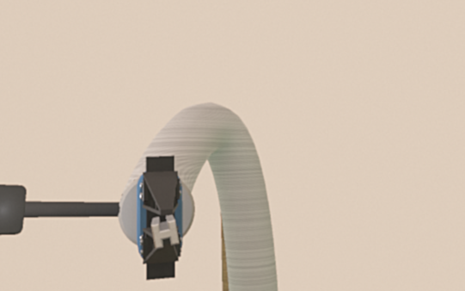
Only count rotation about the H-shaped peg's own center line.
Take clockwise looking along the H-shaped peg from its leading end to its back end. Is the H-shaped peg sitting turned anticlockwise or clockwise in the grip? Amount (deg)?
Anticlockwise, 10°
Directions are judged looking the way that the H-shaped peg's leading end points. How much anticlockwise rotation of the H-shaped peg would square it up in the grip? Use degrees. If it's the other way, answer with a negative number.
10
